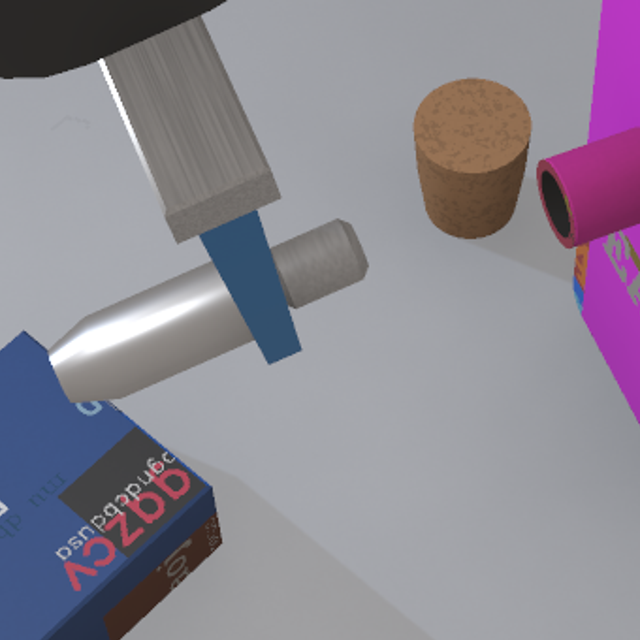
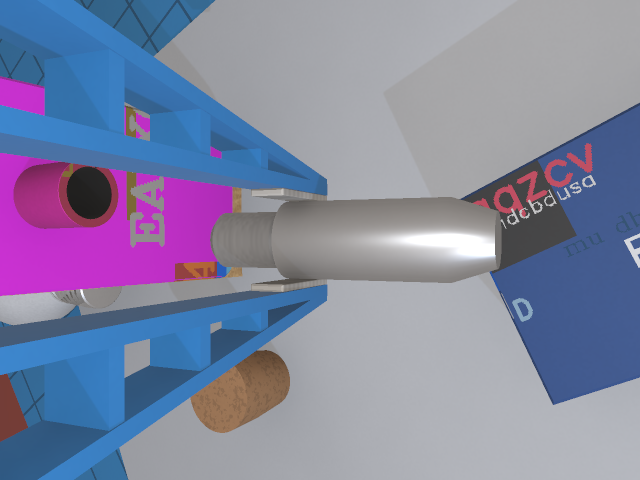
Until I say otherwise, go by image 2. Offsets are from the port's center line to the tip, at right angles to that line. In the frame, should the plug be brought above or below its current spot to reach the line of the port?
Above

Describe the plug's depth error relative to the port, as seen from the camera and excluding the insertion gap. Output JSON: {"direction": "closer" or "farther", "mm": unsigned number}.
{"direction": "farther", "mm": 7}

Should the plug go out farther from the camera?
No

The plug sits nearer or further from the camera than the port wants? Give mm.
Further, 7 mm.

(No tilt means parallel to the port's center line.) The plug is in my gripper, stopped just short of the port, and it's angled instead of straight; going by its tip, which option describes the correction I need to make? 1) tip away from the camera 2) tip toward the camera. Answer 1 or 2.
1

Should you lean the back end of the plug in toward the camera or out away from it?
toward
